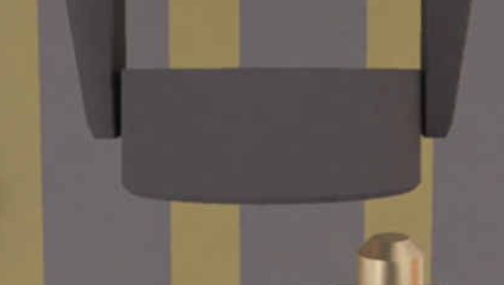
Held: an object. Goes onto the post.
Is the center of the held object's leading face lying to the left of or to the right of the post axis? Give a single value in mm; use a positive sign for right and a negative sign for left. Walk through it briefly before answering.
Leading end at [273, 187], post at [390, 237]
Gap along the axis ≈ 5.8 mm
Pushed straight on, it lands at [273, 235]
Its miss has a component of 116.9 px left
Scale that way ≈ 8.48 px/mm
Offset = 116.9 / 8.48 = 13.8 mm
Final answer: -13.8
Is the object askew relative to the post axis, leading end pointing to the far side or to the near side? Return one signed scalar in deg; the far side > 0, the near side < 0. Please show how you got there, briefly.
If it were straight, the object would be seen about 77° from end-on
It's seen about 84° from end-on
Its back end leans 84 - 77 = 7° to the far side, so its leading end points to the near side
Final answer: -7
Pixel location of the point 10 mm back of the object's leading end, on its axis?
[273, 102]
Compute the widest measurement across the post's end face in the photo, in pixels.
38
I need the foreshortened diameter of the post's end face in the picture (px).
10
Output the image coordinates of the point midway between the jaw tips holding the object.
[272, 135]
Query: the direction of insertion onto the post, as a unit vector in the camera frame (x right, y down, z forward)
[0.00, 0.99, 0.11]
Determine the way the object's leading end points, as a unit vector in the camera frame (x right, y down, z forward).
[0.00, 1.00, -0.01]
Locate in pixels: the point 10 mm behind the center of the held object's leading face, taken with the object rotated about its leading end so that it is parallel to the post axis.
[272, 103]
